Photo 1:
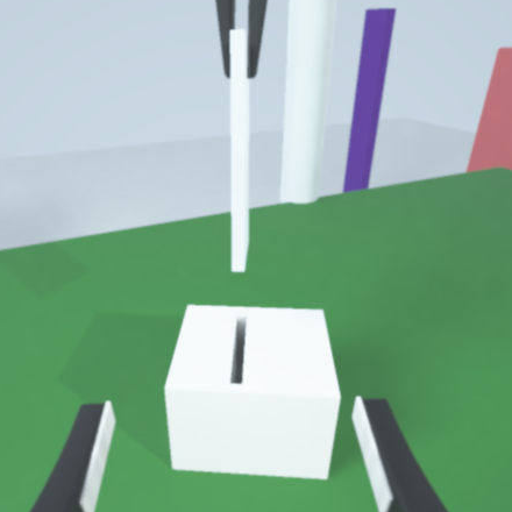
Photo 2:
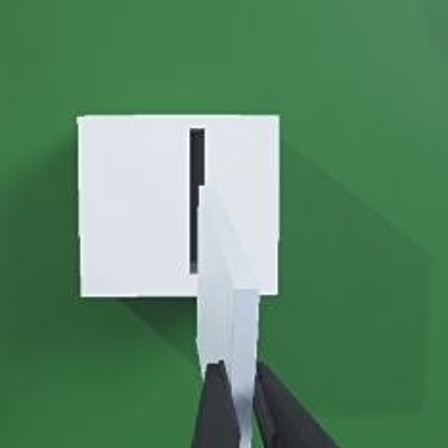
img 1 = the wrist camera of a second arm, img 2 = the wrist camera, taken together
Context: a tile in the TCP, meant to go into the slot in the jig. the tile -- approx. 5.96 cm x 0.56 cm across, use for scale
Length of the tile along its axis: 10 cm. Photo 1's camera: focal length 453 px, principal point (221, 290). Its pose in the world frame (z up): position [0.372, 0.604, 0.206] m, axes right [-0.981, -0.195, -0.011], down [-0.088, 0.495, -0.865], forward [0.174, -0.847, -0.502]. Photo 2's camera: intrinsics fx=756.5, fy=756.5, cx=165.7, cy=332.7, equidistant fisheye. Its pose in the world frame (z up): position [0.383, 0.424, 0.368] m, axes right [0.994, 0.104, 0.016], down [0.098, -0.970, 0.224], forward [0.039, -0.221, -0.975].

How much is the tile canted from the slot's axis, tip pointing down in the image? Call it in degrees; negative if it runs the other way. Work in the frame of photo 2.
-11

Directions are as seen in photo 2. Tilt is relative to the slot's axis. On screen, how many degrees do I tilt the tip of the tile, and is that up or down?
11°, down

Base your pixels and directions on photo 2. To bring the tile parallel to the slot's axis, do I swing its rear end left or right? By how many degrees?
Left, 1 degree

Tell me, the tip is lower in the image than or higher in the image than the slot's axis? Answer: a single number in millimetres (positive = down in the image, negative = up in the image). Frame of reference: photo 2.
21

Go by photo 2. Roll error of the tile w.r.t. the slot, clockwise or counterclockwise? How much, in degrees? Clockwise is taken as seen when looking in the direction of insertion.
0 degrees
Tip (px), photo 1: (241, 255)
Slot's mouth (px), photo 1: (239, 346)
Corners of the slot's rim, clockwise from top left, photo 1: (236, 315), (247, 315), (242, 384), (229, 383)
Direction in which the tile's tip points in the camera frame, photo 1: [0.01, 0.95, 0.32]
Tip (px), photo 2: (205, 266)
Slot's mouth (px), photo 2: (197, 201)
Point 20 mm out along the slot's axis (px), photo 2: (200, 204)
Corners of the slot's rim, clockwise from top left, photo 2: (189, 128), (205, 128), (205, 274), (189, 274)
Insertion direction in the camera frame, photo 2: [-0.02, -0.22, 0.97]
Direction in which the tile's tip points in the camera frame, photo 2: [-0.04, -0.41, 0.91]
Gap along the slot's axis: 44 mm
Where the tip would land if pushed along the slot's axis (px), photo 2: (198, 252)
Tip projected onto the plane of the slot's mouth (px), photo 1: (240, 324)

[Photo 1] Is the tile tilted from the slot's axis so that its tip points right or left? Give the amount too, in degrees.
Right, 1 degree
